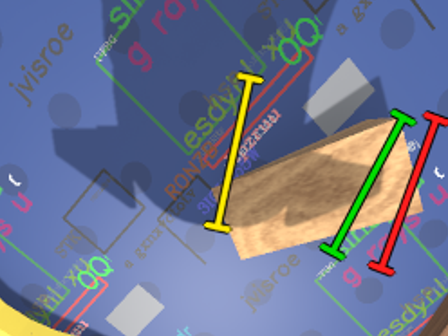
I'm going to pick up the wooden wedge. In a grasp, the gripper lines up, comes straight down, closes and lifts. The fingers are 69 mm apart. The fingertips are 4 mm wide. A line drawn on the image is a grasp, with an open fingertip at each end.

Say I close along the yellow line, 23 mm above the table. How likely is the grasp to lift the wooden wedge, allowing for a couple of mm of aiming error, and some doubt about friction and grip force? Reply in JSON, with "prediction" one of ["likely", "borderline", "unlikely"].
{"prediction": "unlikely"}
